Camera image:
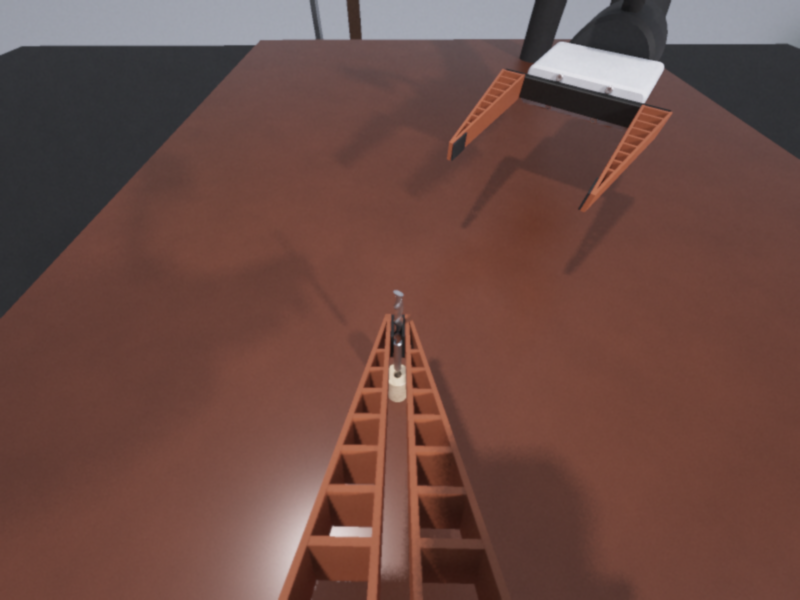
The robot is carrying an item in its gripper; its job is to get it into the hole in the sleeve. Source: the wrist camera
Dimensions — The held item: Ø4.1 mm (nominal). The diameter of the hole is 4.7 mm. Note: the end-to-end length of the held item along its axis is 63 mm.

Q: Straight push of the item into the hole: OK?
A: Yes. It's lined up and straight, so slide it straight in.
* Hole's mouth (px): [397, 374]
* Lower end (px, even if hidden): [397, 367]
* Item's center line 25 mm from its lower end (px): [397, 344]
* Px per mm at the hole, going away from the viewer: 1.7
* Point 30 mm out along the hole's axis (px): [397, 348]
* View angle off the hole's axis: 23°
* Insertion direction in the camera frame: [0.01, 0.60, 0.80]
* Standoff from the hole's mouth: 8.8 mm
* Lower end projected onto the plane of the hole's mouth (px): [397, 374]
